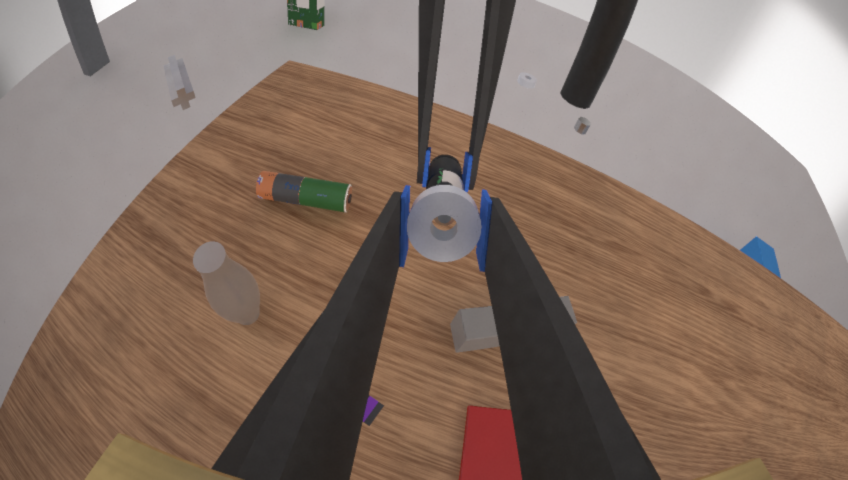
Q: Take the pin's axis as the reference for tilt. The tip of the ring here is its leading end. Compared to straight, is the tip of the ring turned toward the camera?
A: No
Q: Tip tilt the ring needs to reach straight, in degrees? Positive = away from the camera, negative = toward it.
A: -4.7°
